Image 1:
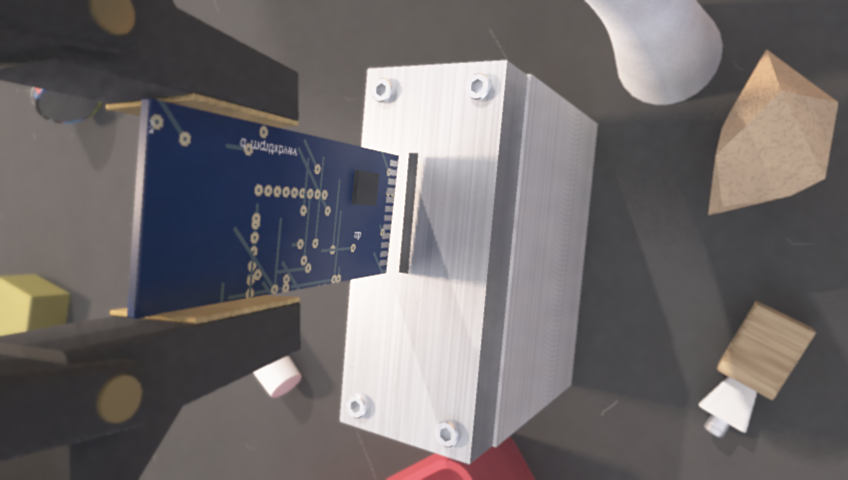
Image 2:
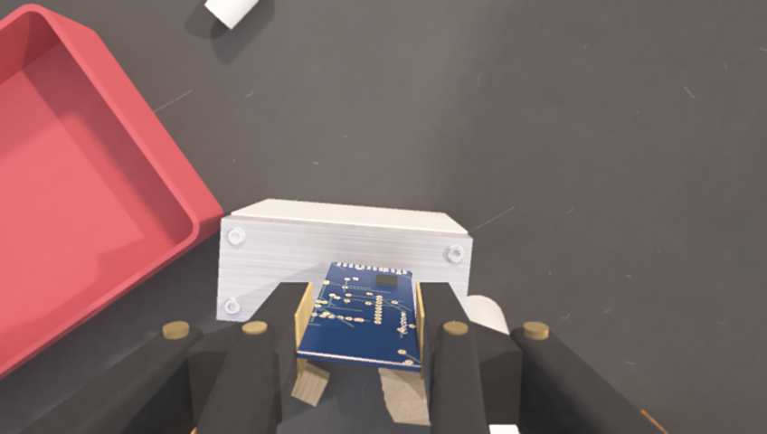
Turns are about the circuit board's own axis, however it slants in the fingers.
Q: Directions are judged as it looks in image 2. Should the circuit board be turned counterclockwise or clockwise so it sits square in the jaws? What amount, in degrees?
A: counterclockwise, 7 degrees
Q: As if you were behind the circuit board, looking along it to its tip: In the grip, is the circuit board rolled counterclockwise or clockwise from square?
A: clockwise
